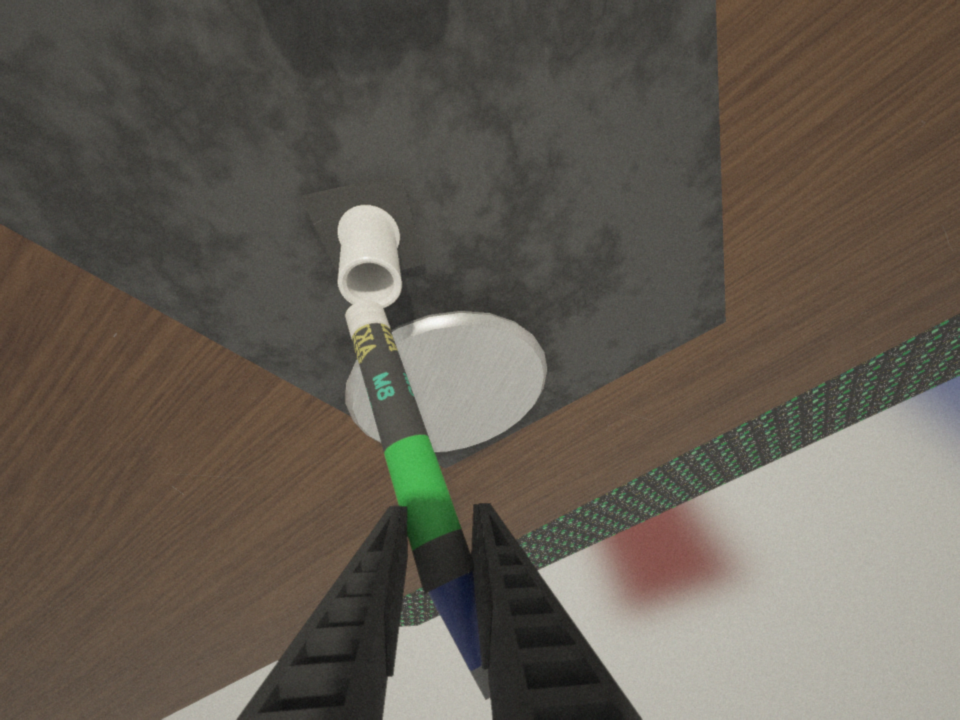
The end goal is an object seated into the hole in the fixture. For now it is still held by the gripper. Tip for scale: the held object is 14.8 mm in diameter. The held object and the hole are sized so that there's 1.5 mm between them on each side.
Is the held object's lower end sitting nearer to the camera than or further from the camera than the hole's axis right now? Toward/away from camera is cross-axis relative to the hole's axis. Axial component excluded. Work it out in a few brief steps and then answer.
Leading end at (364, 312), hole at (370, 285)
Gap along the axis ≈ 2.5 mm
Pushed straight in, it lands at (364, 308)
Its miss has a component of 23.6 px further from the camera
Scale that way ≈ 2.12 px/mm
Offset = 23.6 / 2.12 = 11.1 mm
Answer: further
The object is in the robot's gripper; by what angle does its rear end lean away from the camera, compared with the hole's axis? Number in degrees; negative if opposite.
10
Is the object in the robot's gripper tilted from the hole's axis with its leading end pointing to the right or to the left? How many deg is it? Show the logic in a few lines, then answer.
Leading end at (364, 312)
50 mm back along its center line: (399, 420)
If it were straight, that would be at (364, 410)
The difference has a component of 35.3 px to the right
At about 3.25 px/mm, that's 35.3 / 3.25 = 10.9 mm
Its rear end leans asin(10.9 / 50) = 13° that way, so its leading end points to the left
Answer: 13° left
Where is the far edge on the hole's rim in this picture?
(370, 304)
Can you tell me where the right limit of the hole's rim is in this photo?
(394, 286)
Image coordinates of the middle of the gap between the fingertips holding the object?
(440, 530)
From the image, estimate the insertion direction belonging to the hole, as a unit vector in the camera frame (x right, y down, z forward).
[-0.22, -0.69, 0.69]
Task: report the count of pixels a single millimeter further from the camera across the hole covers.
2.2
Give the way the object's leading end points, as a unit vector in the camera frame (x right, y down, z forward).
[-0.39, -0.79, 0.48]
